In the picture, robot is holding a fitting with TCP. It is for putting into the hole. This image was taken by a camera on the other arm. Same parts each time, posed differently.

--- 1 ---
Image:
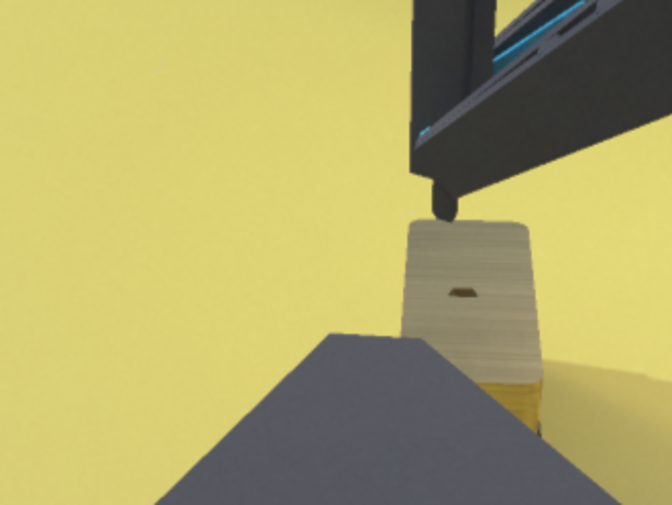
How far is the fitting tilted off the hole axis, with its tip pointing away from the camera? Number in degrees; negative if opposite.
3

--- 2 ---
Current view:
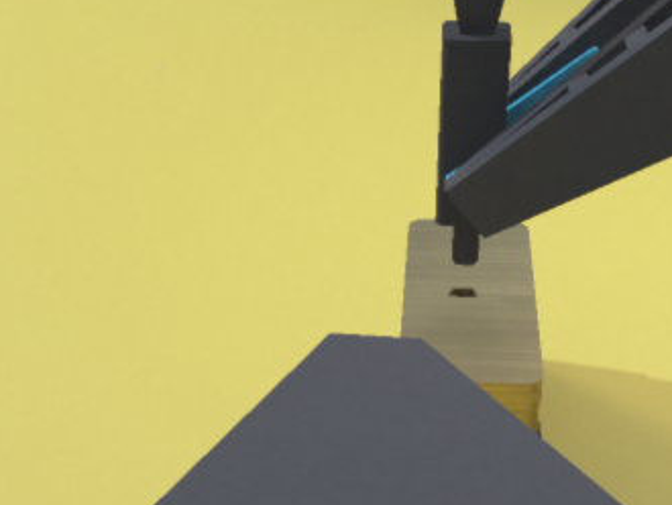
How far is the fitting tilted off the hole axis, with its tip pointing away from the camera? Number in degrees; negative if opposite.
0
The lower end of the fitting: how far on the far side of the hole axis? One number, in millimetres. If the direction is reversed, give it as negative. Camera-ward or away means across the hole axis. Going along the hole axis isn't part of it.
0

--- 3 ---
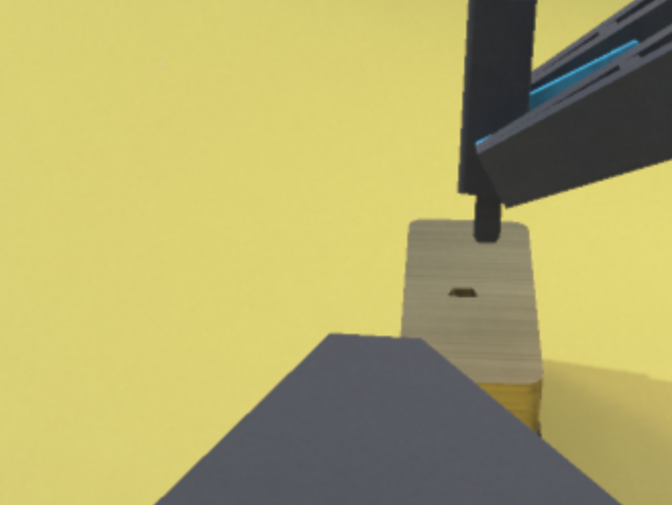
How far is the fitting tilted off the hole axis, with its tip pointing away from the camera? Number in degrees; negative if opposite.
-10

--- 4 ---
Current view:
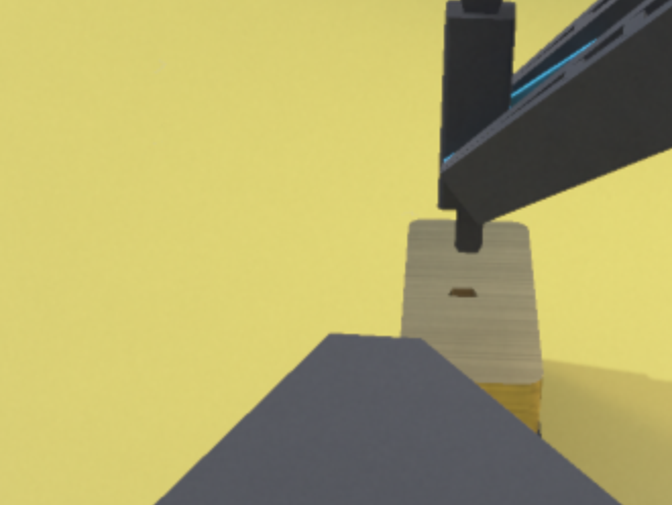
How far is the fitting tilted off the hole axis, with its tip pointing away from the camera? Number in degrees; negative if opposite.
-1
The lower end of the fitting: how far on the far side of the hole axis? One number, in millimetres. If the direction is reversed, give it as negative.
-4

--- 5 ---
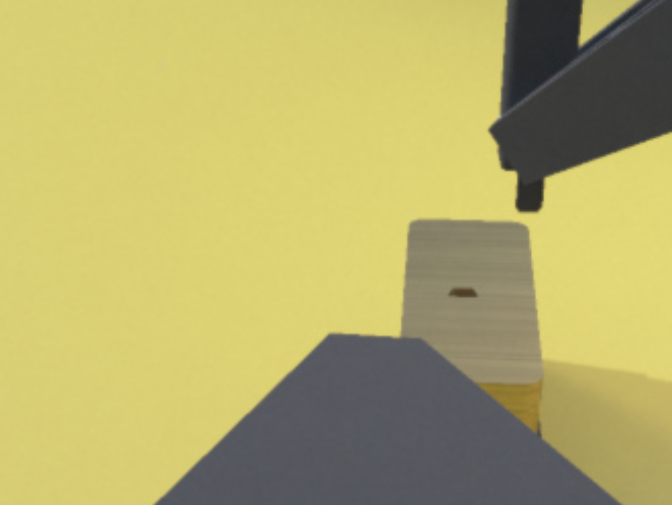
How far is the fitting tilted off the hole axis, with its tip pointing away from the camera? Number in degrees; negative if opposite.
0

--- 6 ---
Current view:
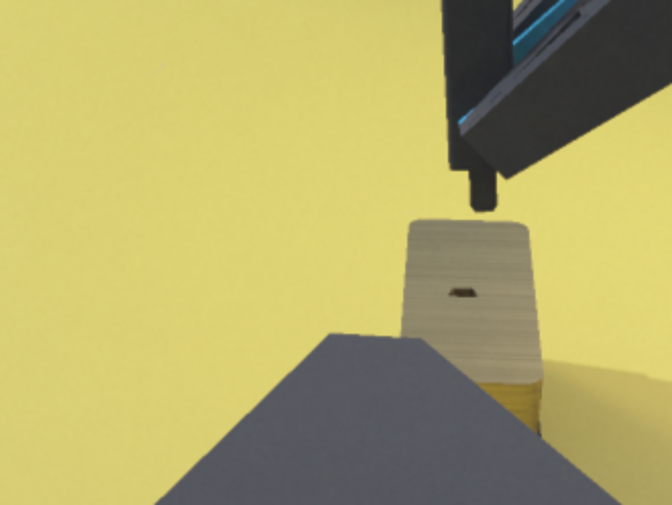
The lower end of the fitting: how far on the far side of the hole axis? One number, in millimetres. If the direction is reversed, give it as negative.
-1

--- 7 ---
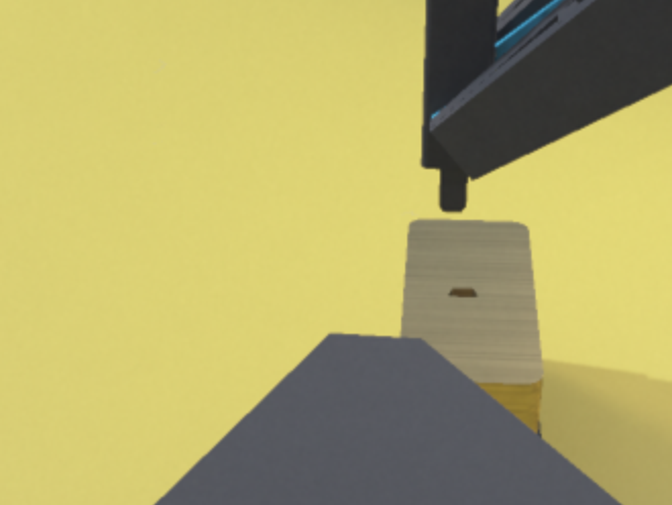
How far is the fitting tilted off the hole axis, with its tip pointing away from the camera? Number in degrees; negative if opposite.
0
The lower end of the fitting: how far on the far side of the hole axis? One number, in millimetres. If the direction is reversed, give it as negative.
-4

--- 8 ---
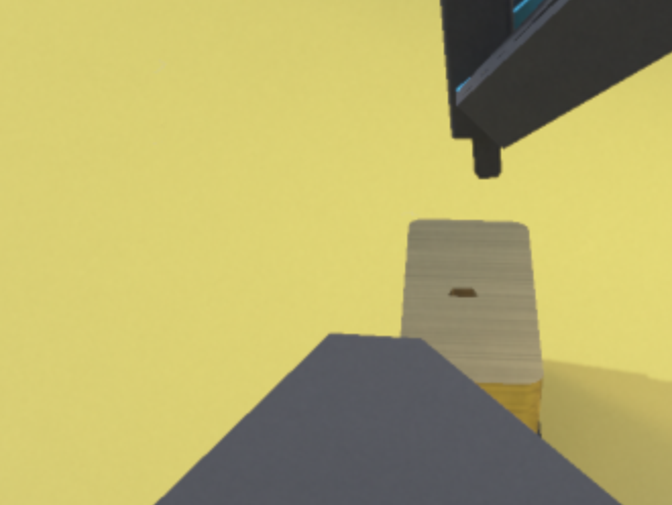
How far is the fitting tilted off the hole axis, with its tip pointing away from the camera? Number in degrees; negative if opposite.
4
